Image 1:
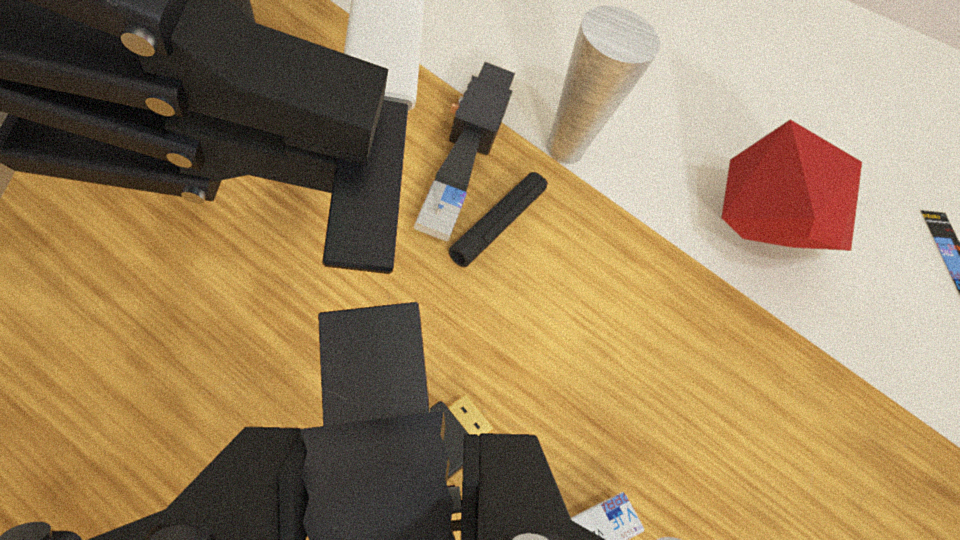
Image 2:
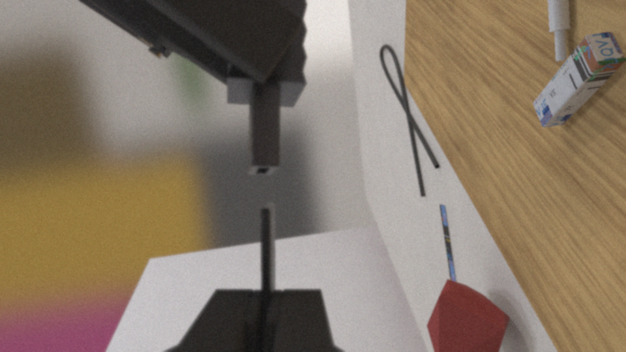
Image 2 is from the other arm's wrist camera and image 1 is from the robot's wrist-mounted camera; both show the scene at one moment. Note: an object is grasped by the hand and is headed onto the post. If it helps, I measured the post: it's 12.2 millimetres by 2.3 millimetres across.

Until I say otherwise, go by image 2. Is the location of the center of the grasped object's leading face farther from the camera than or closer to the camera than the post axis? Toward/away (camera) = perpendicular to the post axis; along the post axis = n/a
Farther

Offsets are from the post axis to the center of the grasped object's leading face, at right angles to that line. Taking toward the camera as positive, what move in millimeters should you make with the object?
3.0 mm

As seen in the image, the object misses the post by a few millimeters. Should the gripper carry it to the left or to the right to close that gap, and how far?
To the right, 1.3 mm

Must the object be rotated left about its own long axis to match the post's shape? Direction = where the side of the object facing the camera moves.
Yes

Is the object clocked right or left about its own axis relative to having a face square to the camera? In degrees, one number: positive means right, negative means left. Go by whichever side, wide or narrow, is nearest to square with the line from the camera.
+4

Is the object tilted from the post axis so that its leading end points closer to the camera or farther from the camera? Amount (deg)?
Closer, 9 degrees

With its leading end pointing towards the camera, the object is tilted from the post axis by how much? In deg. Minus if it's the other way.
+9
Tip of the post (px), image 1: [357, 269]
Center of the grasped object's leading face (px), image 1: [370, 312]
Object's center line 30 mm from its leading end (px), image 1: [384, 501]
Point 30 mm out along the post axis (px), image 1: [337, 447]
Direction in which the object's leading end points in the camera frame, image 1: [-0.13, -0.93, 0.34]
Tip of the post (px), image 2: [268, 205]
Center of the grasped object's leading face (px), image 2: [262, 170]
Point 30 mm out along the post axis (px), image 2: [267, 76]
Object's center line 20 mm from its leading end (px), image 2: [264, 90]
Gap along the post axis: 8.0 mm
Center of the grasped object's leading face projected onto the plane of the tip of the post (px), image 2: [262, 203]
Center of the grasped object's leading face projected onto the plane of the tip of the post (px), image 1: [375, 267]
